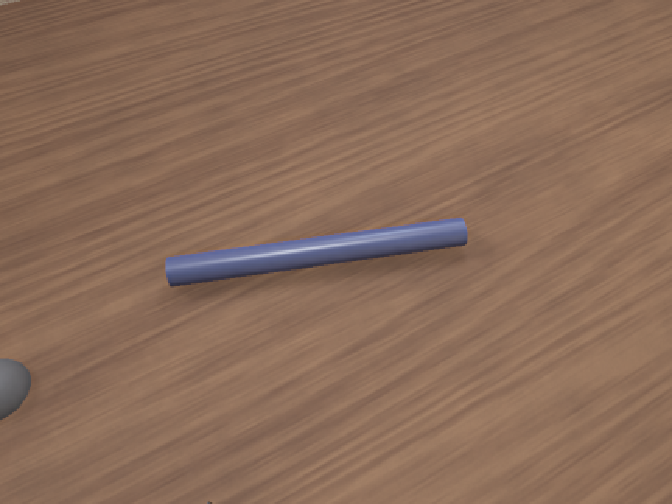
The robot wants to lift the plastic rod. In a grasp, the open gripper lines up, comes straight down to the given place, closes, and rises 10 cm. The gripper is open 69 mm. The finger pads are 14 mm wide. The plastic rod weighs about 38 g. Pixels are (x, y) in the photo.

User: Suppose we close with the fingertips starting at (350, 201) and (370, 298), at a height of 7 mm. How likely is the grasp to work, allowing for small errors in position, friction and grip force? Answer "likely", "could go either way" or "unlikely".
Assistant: likely
